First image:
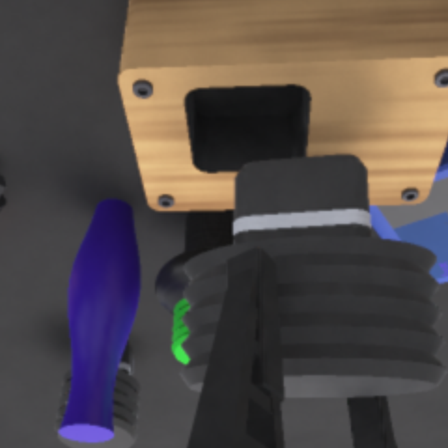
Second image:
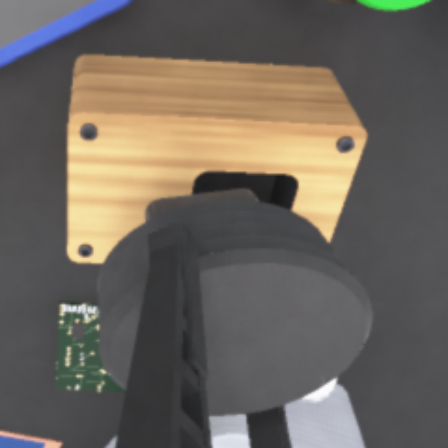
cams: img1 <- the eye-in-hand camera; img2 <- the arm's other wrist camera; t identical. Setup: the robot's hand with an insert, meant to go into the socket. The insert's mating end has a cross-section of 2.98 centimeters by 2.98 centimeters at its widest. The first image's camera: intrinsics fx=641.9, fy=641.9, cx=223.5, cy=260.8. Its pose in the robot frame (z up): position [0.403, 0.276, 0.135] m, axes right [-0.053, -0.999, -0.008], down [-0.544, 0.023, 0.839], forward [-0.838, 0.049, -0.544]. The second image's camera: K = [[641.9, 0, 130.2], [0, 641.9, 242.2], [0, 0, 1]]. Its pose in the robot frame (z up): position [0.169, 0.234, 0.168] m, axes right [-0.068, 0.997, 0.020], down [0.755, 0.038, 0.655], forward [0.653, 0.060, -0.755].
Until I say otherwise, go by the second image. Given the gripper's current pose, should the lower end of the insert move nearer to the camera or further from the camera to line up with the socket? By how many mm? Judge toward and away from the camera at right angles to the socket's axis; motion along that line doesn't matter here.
further, 6.4 mm
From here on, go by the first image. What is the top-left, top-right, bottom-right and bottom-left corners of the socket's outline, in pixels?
(181, 88), (312, 83), (305, 170), (193, 173)
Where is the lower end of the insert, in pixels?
(304, 183)
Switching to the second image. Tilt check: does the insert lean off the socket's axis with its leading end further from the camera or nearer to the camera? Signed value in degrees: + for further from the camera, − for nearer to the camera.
+14
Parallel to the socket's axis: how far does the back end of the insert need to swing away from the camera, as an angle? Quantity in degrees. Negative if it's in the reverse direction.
+14
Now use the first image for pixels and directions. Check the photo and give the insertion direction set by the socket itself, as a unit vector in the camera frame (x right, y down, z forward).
[0.01, -0.84, 0.54]
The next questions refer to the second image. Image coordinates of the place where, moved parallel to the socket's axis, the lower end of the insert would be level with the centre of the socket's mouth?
(196, 206)
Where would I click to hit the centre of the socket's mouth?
(239, 214)
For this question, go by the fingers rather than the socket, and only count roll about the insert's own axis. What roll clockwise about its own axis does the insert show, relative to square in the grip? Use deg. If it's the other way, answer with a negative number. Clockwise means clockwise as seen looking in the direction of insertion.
+24
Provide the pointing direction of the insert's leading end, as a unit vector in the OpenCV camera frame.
[-0.06, -0.44, 0.89]
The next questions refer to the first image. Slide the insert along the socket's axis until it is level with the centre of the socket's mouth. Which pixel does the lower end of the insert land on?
(300, 137)
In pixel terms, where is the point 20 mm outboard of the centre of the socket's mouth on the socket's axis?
(249, 194)
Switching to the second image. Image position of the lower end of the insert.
(201, 239)
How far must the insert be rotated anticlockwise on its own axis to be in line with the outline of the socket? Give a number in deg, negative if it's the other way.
-9
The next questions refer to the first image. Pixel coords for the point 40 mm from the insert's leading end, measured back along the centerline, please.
(308, 346)
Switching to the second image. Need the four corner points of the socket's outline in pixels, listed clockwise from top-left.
(195, 169), (302, 174), (278, 254), (182, 251)
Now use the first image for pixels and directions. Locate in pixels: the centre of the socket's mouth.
(248, 132)
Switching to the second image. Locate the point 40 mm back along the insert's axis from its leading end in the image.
(230, 319)
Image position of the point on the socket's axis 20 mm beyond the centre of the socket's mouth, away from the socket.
(250, 260)
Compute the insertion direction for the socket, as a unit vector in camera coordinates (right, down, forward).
[-0.02, -0.65, 0.76]
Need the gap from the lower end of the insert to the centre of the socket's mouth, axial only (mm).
14.9 mm
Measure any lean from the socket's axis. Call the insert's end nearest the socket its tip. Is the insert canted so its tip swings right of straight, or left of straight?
Left
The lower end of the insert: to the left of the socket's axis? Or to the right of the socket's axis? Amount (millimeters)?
left, 11.9 mm
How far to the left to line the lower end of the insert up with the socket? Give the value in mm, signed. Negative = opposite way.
-11.9
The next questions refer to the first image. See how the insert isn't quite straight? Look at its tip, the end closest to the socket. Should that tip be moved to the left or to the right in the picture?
Left
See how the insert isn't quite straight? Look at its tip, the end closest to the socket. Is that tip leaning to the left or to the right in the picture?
Right
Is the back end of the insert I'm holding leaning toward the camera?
No.
